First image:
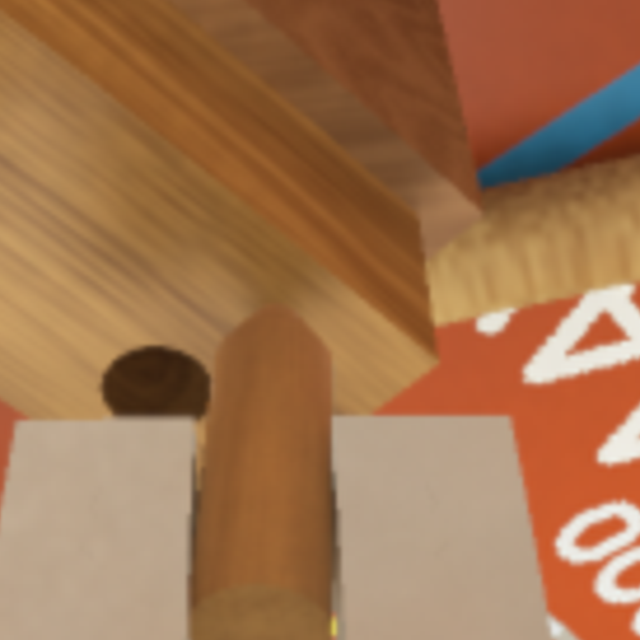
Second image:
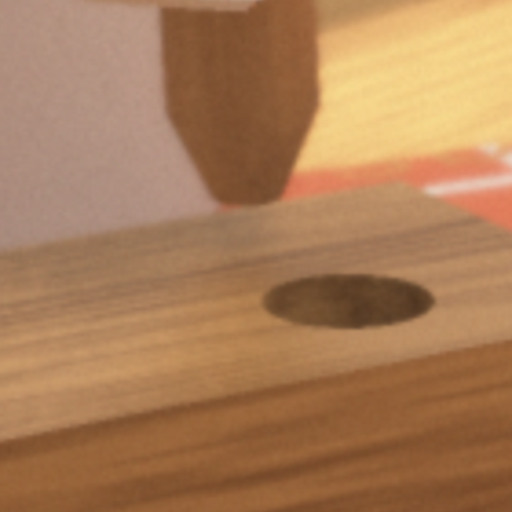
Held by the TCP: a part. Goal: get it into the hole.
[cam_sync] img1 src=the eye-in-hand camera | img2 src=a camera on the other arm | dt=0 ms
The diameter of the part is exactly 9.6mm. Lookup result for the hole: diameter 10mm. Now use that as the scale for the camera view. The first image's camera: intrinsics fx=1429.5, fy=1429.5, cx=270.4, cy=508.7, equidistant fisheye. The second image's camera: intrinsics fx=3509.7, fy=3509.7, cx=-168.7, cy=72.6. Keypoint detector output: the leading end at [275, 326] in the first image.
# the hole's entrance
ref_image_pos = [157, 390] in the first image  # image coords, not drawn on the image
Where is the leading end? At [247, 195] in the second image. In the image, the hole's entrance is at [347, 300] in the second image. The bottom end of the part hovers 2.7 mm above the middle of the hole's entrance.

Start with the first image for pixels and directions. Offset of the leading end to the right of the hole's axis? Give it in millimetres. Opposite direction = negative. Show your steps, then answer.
Leading end at [275, 326], hole at [157, 390]
Gap along the axis ≈ 2.7 mm
Pushed straight in, it lands at [275, 307]
Its miss has a component of 113.2 px right
Scale that way ≈ 11.6 px/mm
Offset = 113.2 / 11.6 = 9.8 mm
So: 9.8
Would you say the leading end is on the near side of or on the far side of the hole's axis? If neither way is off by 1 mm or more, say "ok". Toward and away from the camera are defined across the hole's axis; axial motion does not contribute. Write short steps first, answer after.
The first image: leading end at [275, 326], hole at [157, 390]
The second image: leading end at [247, 195], hole at [347, 300]
Let g be the gap along the axis, d the offset away from the first image's camera, and s the offset to the right in the first image
s ≈ 9.8 mm
In the first image it looks -6.3 mm out along the axis: 0.64 g + 0.77 d - 0.05 s = -6.3
In the second image it looks 6.5 mm out along the axis: 0.95 g - 0.11 d + 0.3 s = 6.5
Solving: g = 2.6 mm, d = -9.7 mm
So: near side
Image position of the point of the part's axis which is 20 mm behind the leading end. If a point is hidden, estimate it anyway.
[266, 488]
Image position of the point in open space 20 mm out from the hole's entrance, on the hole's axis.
[141, 553]
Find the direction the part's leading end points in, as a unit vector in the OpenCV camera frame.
[0.03, -0.68, 0.73]
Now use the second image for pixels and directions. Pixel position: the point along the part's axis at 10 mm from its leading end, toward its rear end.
[239, 39]
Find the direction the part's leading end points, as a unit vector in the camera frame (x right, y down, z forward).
[0.08, 0.96, 0.27]
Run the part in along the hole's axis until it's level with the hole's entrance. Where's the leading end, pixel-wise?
[248, 236]
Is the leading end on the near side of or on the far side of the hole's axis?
far side
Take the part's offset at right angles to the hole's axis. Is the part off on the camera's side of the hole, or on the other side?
the other side
